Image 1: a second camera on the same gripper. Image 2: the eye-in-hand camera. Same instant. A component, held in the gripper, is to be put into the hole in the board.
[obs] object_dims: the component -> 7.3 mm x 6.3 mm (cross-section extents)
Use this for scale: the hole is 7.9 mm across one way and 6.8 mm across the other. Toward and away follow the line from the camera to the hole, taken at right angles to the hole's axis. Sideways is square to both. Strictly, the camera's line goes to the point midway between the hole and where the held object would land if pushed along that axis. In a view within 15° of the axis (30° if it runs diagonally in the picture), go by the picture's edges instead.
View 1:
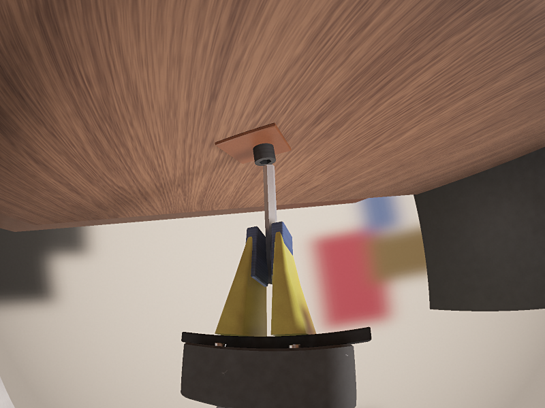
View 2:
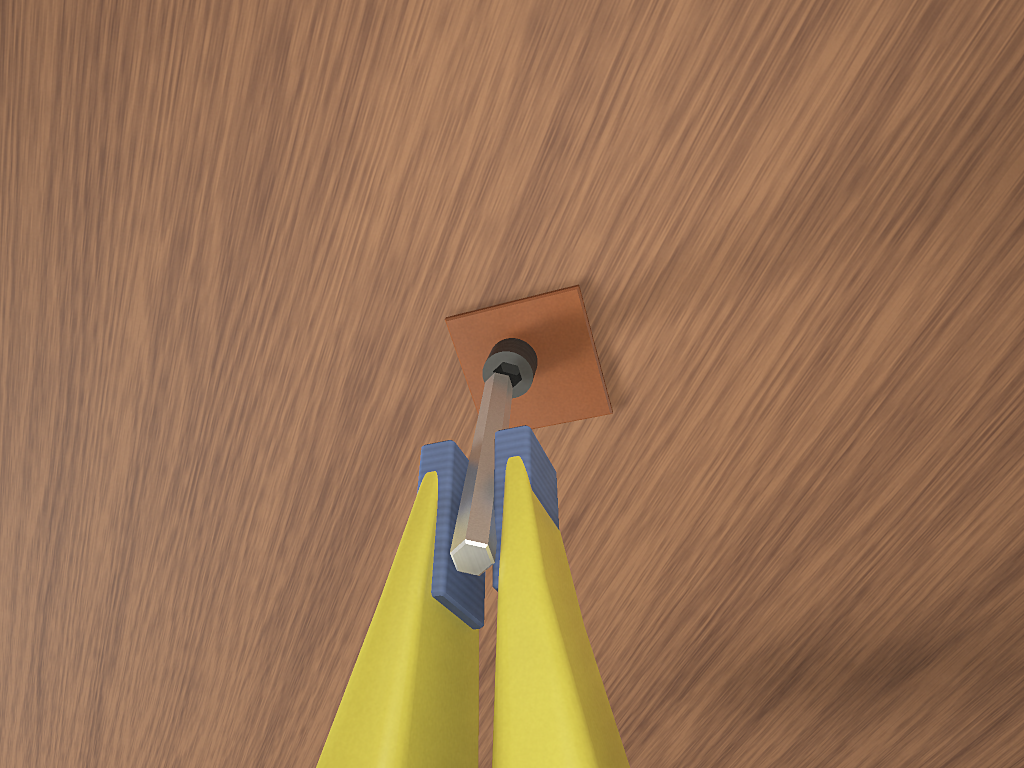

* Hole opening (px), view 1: [265, 161]
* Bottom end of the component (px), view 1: [268, 165]
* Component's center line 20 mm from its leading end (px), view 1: [269, 197]
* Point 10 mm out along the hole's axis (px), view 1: [267, 176]
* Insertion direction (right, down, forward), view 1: [-0.16, -0.97, 0.17]
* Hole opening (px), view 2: [507, 375]
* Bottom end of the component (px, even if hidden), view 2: [499, 384]
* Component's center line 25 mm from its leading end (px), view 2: [492, 427]
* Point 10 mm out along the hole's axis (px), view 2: [501, 391]
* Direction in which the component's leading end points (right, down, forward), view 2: [0.04, -0.38, 0.92]
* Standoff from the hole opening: 3.3 mm
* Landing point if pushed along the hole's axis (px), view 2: [501, 379]
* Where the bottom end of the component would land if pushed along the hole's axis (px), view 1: [267, 160]
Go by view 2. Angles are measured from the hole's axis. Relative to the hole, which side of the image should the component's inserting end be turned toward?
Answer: Right
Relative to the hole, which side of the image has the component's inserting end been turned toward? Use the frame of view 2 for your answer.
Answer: Left
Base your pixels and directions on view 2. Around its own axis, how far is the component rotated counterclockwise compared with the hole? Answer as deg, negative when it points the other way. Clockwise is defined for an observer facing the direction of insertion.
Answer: 0.0
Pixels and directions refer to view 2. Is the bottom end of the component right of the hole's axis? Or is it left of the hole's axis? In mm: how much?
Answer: 1.1 mm left
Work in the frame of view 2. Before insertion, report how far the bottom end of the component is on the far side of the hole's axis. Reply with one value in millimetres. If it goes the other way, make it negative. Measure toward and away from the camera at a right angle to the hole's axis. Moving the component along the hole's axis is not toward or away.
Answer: 1.8
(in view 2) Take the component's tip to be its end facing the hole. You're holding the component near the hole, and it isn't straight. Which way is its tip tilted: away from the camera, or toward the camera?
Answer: away
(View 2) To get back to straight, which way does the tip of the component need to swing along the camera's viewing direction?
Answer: Toward the camera
